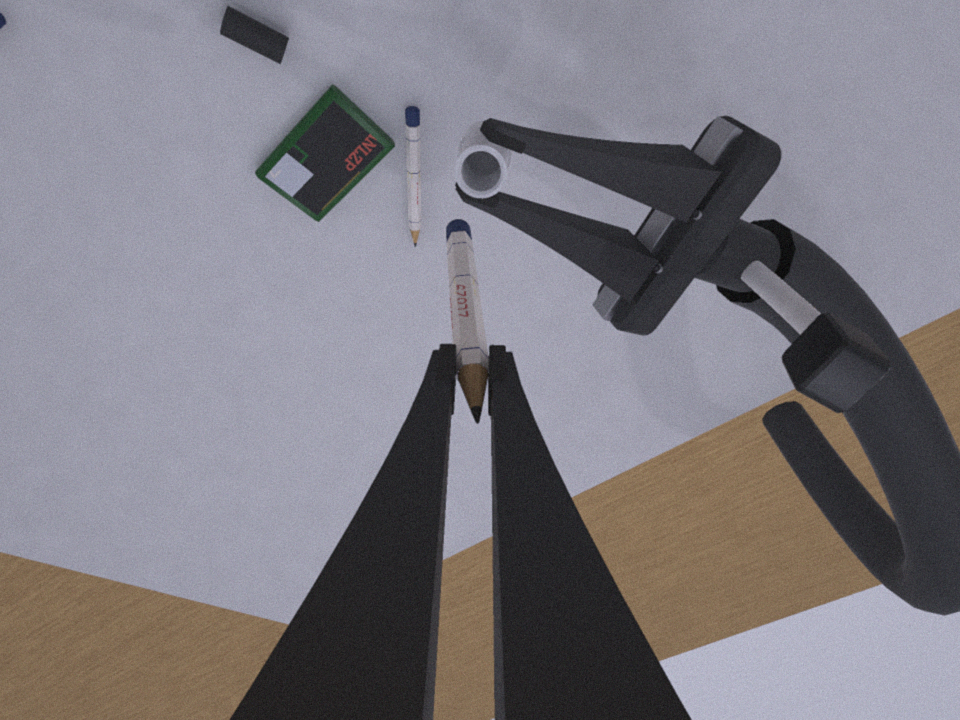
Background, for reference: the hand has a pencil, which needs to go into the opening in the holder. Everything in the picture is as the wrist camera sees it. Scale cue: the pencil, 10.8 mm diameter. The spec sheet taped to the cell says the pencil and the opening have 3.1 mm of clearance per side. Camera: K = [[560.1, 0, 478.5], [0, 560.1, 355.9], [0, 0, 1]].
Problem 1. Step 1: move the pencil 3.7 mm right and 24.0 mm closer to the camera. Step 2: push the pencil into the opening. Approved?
Not yet. Swing the pencil's back end 9° left and 3° closer to the camera, pivoting on its leading end. Then make that move, and push it straight in.
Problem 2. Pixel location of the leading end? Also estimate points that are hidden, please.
[458, 229]
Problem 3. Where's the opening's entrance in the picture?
[480, 172]
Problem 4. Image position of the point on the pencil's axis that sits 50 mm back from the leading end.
[464, 289]
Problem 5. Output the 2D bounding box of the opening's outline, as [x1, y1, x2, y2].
[460, 151, 500, 192]
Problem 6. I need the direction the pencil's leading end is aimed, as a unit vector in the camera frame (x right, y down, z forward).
[-0.07, -0.61, 0.79]
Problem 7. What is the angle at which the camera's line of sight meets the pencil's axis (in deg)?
25°
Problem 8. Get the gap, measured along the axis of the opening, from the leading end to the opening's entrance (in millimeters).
8.6 mm
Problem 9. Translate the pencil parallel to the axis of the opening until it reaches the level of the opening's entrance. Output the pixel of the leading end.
[459, 222]
